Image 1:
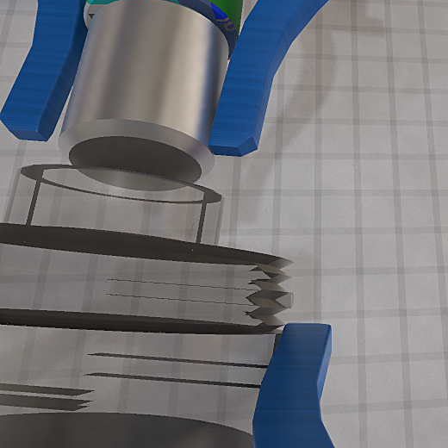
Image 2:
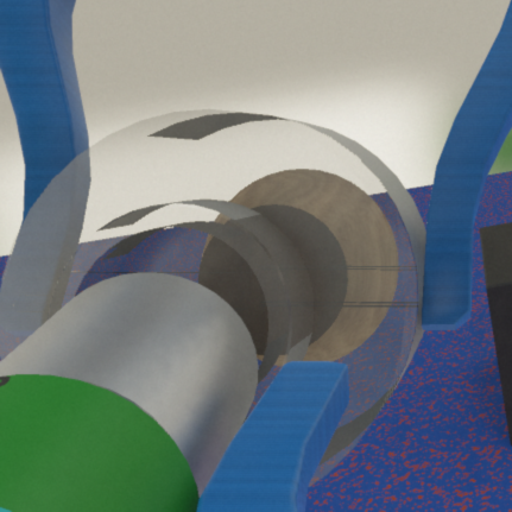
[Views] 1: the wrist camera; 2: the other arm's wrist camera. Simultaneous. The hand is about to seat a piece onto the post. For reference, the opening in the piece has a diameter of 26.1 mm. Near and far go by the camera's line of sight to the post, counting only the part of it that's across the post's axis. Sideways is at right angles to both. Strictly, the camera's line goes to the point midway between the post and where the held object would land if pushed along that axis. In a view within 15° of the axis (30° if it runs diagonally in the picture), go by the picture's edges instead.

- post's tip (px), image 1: [137, 166]
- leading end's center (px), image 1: [127, 186]
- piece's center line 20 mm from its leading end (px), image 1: [102, 309]
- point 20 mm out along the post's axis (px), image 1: [115, 278]
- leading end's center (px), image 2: [168, 327]
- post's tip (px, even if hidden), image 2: [156, 363]
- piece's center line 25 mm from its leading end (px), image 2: [241, 294]
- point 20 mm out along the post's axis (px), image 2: [205, 298]
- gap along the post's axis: 5.1 mm
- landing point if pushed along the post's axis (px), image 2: [154, 345]
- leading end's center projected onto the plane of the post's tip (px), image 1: [132, 159]

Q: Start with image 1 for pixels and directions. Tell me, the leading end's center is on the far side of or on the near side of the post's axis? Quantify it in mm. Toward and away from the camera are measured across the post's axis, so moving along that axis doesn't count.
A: 2.3 mm to the near side

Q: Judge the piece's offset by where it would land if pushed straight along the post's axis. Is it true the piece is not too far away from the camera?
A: Yes

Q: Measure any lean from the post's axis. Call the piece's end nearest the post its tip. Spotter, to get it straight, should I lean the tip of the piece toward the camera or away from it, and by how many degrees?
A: Away from the camera, 14.6°

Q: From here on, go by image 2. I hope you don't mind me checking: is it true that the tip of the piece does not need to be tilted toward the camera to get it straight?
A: Yes

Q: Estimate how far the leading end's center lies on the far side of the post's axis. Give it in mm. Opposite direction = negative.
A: -1.9

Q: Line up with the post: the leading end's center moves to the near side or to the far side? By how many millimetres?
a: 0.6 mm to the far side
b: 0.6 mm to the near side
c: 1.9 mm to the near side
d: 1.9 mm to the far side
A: d
